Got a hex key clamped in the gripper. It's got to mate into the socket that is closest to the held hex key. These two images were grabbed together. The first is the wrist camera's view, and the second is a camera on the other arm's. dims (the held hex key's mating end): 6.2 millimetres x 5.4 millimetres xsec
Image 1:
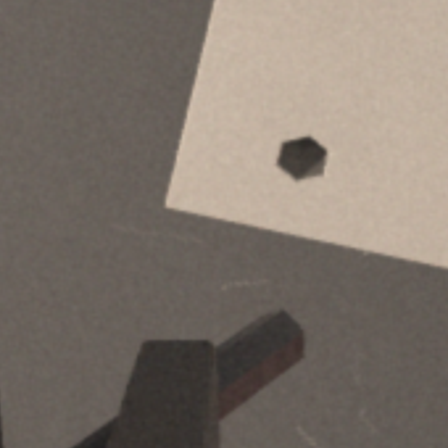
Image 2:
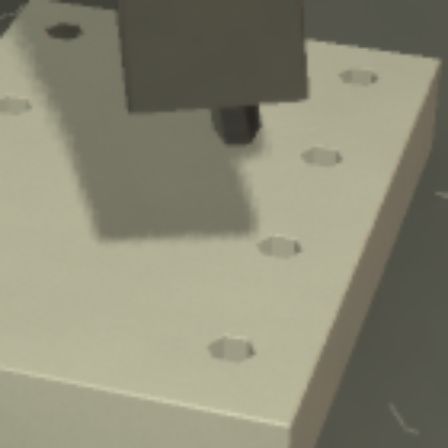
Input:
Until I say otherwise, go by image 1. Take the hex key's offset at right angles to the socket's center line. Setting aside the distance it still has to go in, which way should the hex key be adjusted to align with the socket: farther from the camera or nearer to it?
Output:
Farther
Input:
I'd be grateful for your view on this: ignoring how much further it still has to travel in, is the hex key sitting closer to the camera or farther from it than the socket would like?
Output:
closer
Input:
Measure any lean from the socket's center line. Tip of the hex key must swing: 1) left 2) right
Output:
1
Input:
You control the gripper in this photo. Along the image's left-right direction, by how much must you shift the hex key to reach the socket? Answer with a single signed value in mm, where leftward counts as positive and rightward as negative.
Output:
+0.6 mm
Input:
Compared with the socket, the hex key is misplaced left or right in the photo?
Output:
Right
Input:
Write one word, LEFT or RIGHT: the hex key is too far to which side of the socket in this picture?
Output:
RIGHT
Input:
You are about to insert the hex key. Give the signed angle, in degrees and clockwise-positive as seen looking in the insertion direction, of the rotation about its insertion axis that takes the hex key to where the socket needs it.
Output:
+15.5°
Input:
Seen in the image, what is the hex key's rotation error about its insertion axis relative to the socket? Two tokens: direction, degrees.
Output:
anticlockwise 15.5
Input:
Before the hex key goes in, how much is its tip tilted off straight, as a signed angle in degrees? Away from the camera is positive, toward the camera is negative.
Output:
+4.3°
